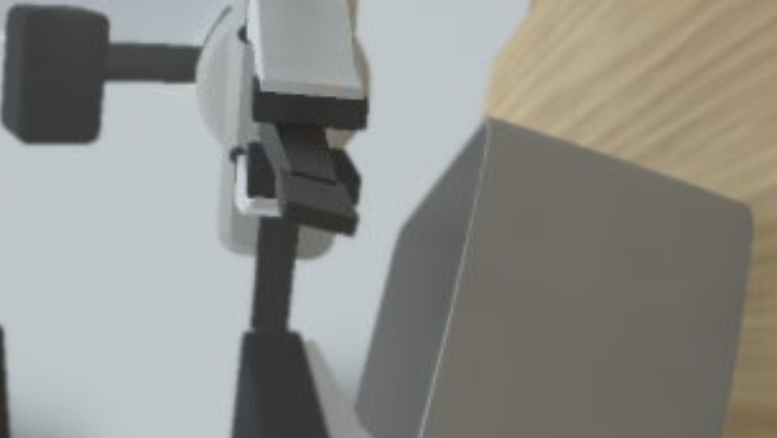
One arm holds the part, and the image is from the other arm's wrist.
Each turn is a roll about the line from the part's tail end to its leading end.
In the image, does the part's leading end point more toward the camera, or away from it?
toward
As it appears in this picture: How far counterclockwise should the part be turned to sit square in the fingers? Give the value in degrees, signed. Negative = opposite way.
10
